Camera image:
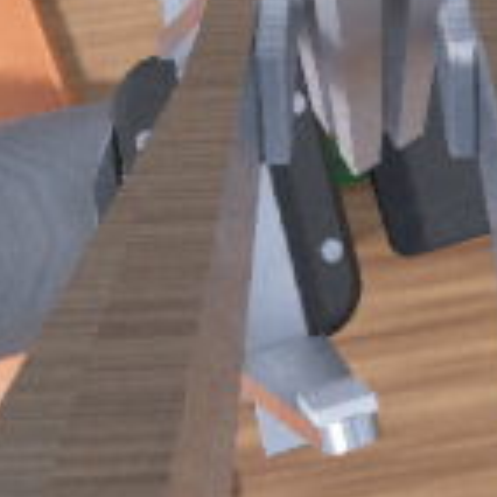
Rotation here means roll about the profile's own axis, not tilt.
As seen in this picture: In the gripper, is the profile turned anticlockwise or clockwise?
anticlockwise
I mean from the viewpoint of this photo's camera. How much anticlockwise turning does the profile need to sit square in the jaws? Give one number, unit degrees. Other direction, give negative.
-30
